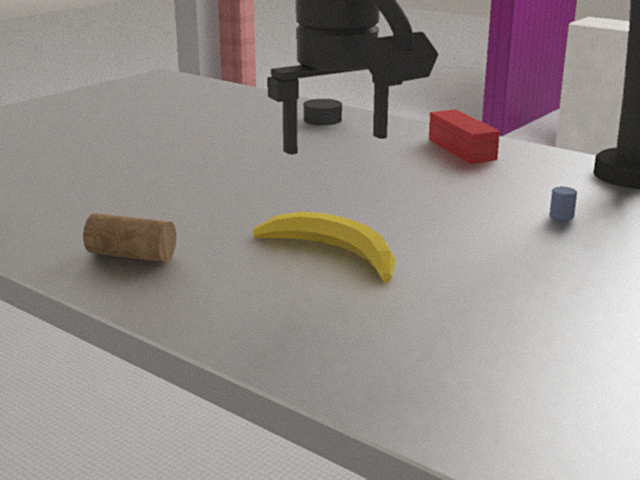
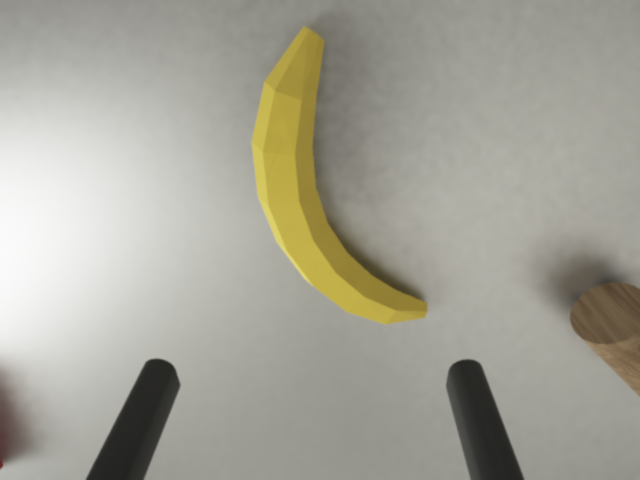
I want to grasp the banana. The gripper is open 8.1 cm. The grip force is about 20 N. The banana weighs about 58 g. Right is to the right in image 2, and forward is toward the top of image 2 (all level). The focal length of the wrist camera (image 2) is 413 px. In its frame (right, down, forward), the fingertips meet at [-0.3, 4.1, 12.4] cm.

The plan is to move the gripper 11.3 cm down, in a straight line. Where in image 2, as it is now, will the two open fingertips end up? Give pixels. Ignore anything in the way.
[247, 206] and [399, 204]

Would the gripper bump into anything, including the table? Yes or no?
Yes

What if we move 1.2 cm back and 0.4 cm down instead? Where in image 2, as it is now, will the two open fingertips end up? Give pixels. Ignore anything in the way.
[188, 389] and [438, 390]

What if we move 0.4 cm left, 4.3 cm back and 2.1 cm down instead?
[206, 405] and [408, 407]

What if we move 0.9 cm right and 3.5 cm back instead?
[221, 444] and [456, 448]

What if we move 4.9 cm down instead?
[217, 278] and [419, 277]
